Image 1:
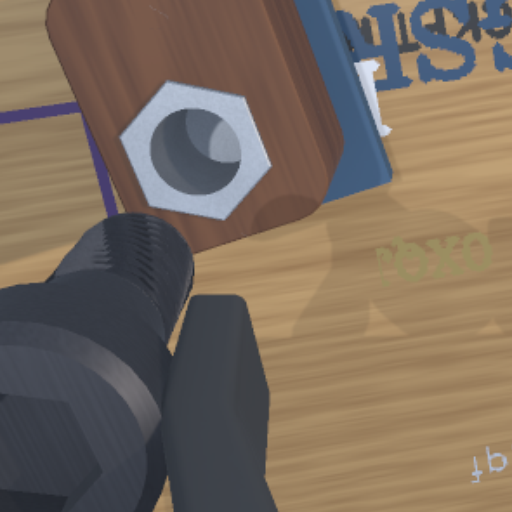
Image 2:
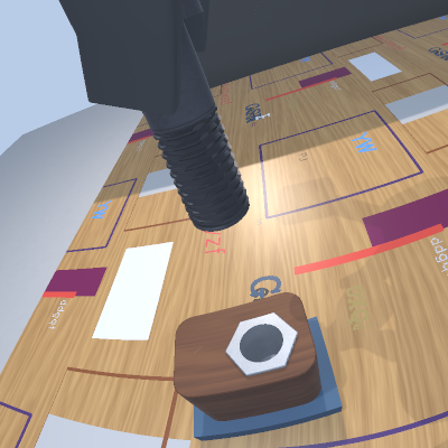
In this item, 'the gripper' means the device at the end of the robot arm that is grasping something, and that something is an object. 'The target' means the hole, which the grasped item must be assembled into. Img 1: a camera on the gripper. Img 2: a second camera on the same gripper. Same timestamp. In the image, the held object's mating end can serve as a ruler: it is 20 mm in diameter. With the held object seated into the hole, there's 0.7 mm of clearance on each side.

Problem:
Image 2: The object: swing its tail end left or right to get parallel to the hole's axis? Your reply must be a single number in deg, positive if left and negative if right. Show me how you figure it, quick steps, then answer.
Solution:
Tip at [220, 212]
30 mm back along its center line: [188, 129]
If it were straight, that would be at [185, 133]
The difference has a component of 4.1 px right
At about 3.59 px/mm, that's 4.1 / 3.59 = 1.1 mm
Its tail end leans asin(1.1 / 30) = 2° that way, so its tip points left
So: +2

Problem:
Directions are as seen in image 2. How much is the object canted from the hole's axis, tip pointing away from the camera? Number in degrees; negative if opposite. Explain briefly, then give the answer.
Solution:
Tip at [220, 212]
30 mm back along its center line: [188, 129]
If it were straight, that would be at [185, 133]
The difference has a component of 2.7 px farther from the camera
At about 1.41 px/mm, that's 2.7 / 1.41 = 1.9 mm
Its tail end leans asin(1.9 / 30) = 4° that way, so its tip points closer to the camera
So: -4

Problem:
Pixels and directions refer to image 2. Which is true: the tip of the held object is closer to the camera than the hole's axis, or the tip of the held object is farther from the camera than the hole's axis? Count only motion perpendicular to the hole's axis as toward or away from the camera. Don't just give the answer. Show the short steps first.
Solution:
Image 2: tip at [220, 212], hole at [261, 342]
Image 1: tip at [136, 265], hole at [195, 152]
Let g be the gap along the axis, d the offset away from image 2's camera, and s the offset to the right in image 2
s ≈ 6.4 mm
In image 2 it looks 42.1 mm out along the axis: 0.47 g + 0.88 d - 0.04 s = 42.1
In image 1 it looks 20.7 mm out along the axis: 0.27 g - 0.94 d + 0.21 s = 20.7
Solving: g = 83.7 mm, d = 3.4 mm
So: farther

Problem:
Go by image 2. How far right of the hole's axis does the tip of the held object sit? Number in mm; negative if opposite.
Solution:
+6.4

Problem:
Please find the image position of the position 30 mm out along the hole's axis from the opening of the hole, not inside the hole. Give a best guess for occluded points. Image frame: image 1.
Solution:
[167, 178]

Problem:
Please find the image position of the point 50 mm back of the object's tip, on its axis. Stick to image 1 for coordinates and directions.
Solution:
[68, 376]

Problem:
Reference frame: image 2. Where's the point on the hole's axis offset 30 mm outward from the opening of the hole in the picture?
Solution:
[247, 313]

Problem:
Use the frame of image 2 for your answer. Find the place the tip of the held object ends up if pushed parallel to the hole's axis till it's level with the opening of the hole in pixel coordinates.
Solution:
[270, 331]

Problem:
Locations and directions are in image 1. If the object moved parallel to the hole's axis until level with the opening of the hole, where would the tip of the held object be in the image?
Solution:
[223, 167]
